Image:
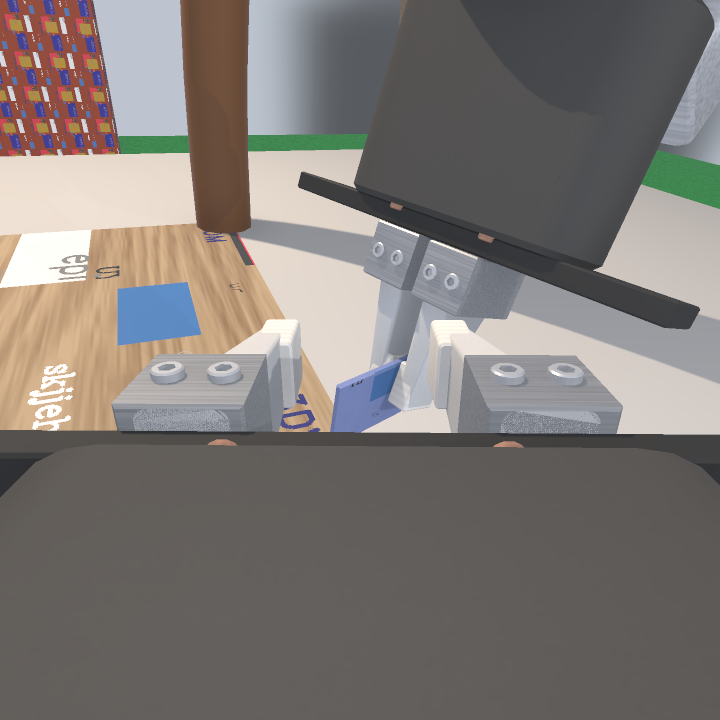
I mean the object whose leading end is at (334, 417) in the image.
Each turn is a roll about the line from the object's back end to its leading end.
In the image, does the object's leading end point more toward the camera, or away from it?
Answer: toward
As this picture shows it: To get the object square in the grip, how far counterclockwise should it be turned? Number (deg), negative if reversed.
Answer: 5
